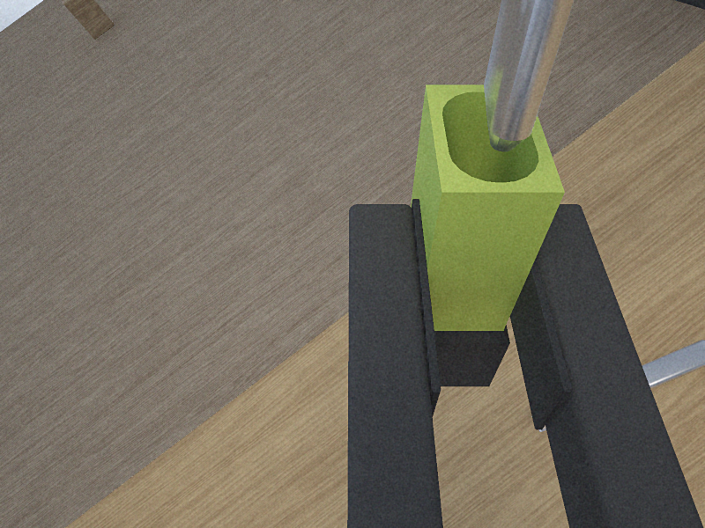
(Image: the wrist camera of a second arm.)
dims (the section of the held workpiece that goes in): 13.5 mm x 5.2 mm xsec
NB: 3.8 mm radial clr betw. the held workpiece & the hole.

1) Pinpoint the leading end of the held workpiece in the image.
[500, 131]

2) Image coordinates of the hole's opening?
[488, 133]

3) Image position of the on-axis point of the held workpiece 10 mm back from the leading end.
[518, 62]

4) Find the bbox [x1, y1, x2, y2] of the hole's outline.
[442, 92, 538, 182]

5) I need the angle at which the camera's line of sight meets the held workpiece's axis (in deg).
53

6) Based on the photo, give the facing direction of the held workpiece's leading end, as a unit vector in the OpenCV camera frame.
[0.02, 0.60, 0.80]

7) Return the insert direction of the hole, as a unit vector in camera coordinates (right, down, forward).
[0.00, 0.61, 0.79]

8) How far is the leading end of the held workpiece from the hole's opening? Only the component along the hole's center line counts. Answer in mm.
5 mm

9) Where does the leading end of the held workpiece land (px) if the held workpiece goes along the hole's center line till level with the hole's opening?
[492, 161]

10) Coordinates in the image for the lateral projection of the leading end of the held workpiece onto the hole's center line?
[496, 103]

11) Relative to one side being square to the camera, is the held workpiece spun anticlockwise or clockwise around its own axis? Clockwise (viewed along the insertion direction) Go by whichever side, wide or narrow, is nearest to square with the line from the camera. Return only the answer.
Anticlockwise

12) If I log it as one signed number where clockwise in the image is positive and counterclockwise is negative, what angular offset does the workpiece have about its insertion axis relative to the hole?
4°

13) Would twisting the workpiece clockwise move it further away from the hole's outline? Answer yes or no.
Yes

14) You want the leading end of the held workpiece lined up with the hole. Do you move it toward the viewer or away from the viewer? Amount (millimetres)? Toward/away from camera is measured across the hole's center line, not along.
6 mm away

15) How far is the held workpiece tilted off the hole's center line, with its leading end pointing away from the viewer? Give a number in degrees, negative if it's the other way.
+1
